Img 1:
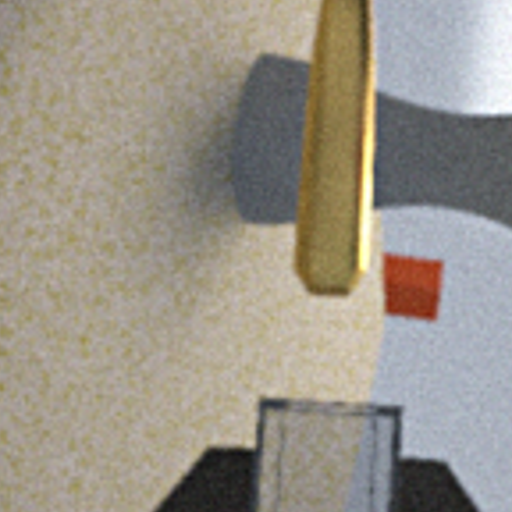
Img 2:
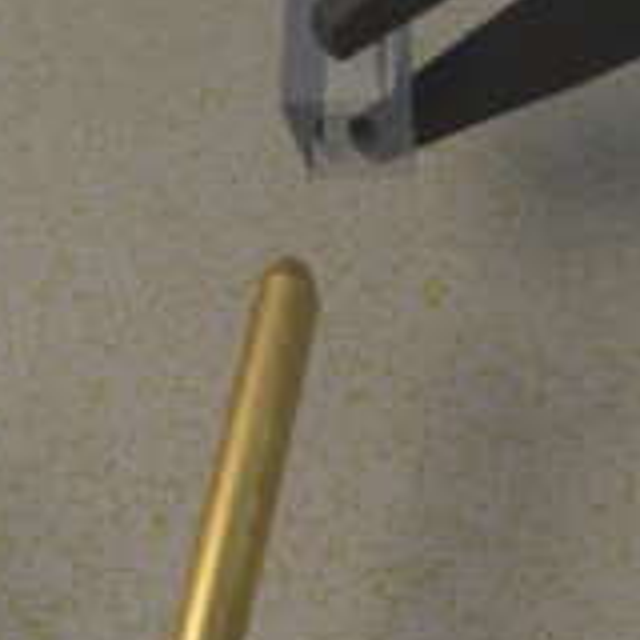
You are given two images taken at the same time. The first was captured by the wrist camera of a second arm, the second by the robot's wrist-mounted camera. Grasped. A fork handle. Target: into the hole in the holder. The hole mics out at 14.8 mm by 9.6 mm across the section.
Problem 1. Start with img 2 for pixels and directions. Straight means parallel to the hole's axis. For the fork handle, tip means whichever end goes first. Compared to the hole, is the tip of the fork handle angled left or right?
Right.
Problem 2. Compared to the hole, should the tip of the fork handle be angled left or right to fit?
Left.
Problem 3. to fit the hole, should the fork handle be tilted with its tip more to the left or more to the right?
left
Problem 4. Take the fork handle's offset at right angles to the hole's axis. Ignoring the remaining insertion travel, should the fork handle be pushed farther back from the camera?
No.
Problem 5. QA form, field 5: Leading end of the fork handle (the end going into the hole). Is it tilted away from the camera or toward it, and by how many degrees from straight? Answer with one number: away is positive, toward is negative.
-2°
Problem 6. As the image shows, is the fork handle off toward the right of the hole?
No
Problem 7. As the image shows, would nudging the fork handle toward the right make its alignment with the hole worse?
No
